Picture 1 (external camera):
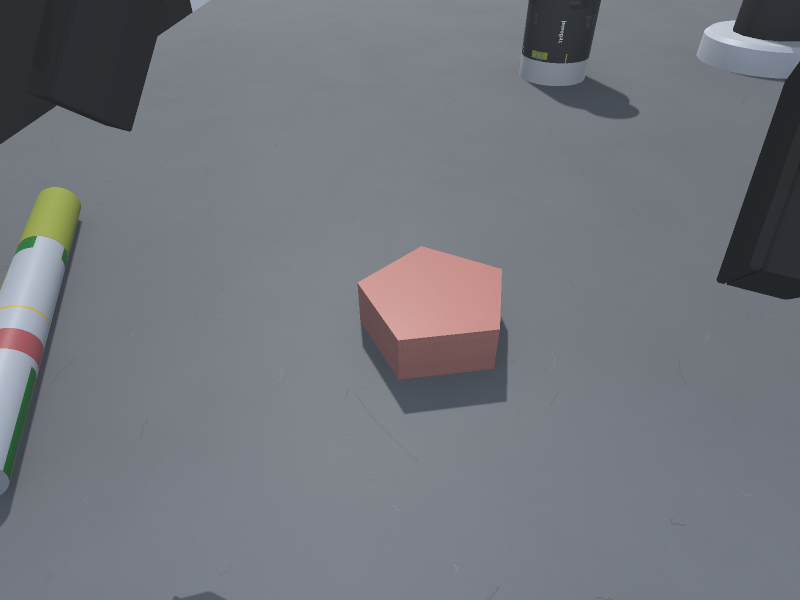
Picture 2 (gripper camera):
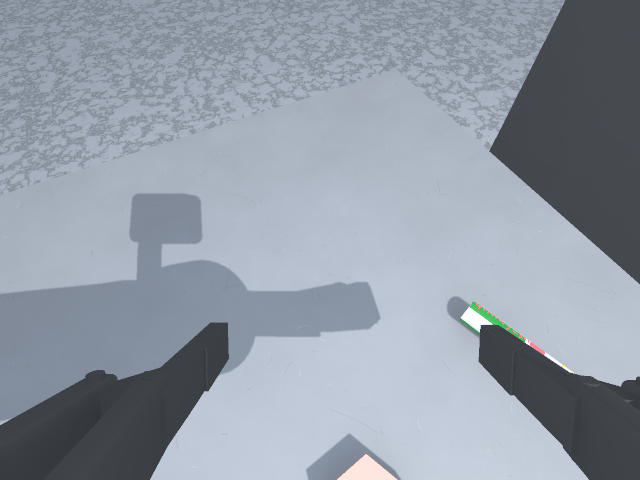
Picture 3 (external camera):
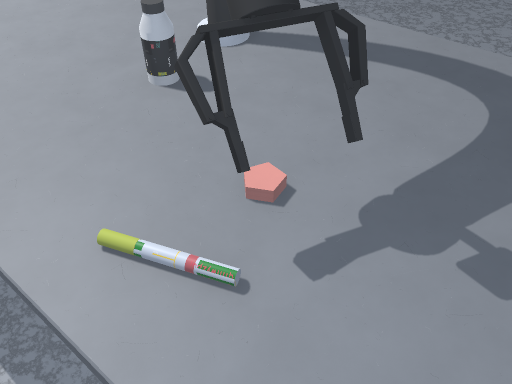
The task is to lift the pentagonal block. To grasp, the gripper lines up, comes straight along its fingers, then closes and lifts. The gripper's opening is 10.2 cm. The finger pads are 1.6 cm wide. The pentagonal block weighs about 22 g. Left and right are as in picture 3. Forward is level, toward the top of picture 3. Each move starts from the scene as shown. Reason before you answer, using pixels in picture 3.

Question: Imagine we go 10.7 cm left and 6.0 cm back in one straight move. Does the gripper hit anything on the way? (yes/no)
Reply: Path of the gripper's tip: (301, 156) to (170, 203)
Height above the table: 8.5 cm to 8.5 cm
Nothing is in the way.
Answer: no

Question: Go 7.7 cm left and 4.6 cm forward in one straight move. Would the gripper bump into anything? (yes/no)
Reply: Path of the gripper's tip: (301, 156) to (218, 126)
Height above the table: 8.5 cm to 8.5 cm
Nothing is in the way.
Answer: no

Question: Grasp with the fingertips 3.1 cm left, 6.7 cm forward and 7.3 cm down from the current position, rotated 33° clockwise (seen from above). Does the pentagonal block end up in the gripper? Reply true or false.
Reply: Open fingertips: (219, 166) and (311, 176)
Their height above the table: 1.2 cm
Way in: clear.
The fingers overlap it by 1.0 cm from their tips.
They meet a corner or a slope.
That's too steep for friction to hold.
Answer: false

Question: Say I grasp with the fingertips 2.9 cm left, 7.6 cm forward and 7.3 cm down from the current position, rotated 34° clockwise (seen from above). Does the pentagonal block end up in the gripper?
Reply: Open fingertips: (222, 160) and (312, 171)
Their height above the table: 1.3 cm
Way in: clear.
The fingers overlap it by 0.4 cm from their tips.
They meet a corner or a slope.
That's too steep for friction to hold.
Answer: No

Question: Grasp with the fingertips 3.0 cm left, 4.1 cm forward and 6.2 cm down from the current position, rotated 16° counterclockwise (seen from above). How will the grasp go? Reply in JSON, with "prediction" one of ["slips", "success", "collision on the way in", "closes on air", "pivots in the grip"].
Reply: Open fingertips: (226, 199) and (302, 159)
Their height above the table: 2.4 cm
Way in: clear.
Between the pads: nothing. They close 0.3 cm short of it.
Answer: {"prediction": "closes on air"}
